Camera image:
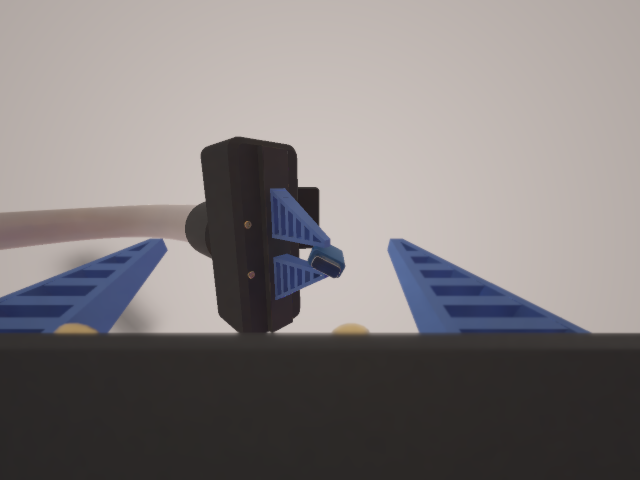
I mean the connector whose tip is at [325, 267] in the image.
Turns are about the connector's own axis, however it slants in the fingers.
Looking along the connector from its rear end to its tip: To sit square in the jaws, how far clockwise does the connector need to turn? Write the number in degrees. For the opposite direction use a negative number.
27
